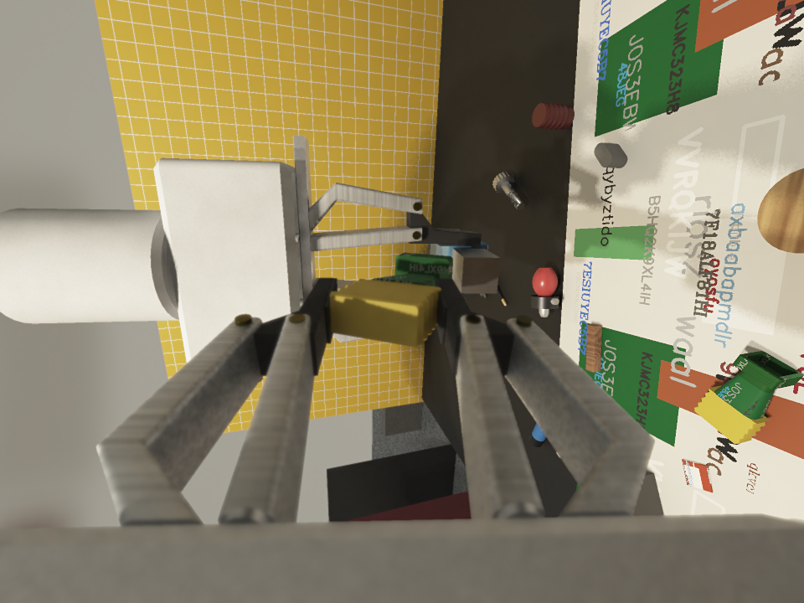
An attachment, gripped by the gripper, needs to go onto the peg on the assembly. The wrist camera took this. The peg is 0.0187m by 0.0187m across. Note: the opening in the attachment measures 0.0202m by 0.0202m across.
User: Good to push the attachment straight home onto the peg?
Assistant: No. Tilt the attachment's tail end 23° right, pivoting on its leading end. Move the attachment 29 mm right and 1 mm down in the image. Then push it straight on.
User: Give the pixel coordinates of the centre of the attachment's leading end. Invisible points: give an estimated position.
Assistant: x=426, y=280
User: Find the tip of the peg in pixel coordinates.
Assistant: x=480, y=275
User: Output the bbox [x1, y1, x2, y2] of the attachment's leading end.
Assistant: [400, 252, 453, 309]
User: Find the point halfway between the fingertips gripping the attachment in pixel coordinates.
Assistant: x=386, y=295
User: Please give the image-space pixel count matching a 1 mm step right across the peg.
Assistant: 1.9
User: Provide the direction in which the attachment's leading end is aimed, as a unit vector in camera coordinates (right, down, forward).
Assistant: [0.35, -0.27, 0.90]
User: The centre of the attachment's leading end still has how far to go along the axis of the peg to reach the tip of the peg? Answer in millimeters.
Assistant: 13 mm
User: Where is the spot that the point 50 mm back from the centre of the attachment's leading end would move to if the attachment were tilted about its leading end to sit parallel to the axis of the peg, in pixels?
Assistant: x=441, y=315
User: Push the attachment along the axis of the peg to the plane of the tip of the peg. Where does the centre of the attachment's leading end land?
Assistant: x=423, y=274
